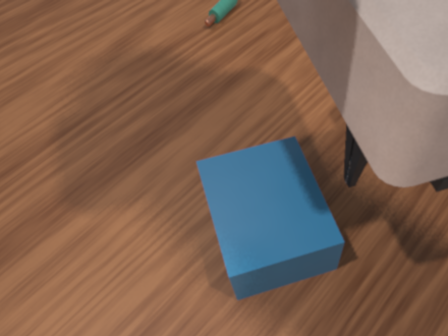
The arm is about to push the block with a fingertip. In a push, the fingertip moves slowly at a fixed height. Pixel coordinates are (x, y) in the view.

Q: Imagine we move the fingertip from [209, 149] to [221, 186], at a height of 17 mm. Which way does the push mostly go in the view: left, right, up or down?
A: down

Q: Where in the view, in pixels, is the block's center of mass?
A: [267, 215]

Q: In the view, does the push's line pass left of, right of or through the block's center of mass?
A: Left of it

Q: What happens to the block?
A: It slides, and turns counterclockwise by about 10° (seen from above).
